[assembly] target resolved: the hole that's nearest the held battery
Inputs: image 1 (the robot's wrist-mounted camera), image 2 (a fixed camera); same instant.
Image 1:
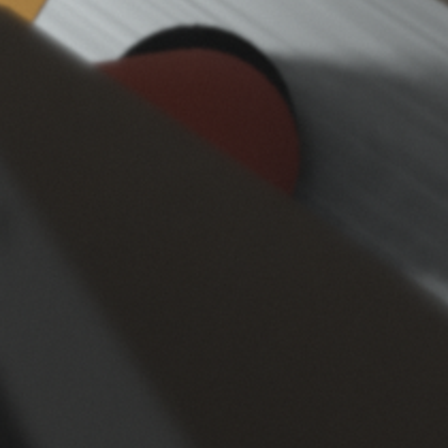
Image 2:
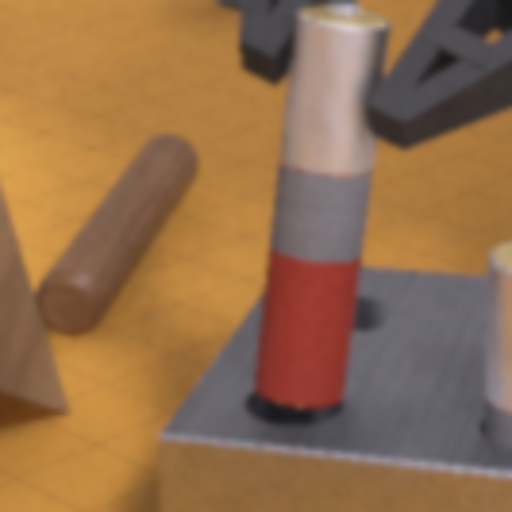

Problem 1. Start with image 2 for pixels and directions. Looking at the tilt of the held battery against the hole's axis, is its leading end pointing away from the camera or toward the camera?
Toward
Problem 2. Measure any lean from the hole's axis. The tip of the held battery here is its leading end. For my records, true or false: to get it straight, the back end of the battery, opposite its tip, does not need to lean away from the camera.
True
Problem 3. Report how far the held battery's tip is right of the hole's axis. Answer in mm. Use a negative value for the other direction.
0.5
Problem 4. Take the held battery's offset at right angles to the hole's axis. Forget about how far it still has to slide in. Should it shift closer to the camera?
Yes
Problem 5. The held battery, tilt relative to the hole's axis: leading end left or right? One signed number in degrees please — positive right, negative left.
-7
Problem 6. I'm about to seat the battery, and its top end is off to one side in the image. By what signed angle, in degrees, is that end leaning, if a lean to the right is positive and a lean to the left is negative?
7°
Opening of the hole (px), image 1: (189, 134)
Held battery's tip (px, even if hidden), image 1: (200, 150)
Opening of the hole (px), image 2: (294, 403)
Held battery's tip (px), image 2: (298, 392)
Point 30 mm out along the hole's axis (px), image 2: (290, 155)
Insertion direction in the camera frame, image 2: [0.04, 0.93, 0.37]
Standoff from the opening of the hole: 0.8 mm
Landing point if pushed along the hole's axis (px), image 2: (298, 399)
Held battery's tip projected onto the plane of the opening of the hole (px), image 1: (207, 151)
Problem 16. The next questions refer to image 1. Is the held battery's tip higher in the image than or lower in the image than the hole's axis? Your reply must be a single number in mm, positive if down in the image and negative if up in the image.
0.8
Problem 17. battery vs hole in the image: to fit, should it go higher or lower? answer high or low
high
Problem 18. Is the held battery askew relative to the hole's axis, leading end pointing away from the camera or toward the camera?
Away
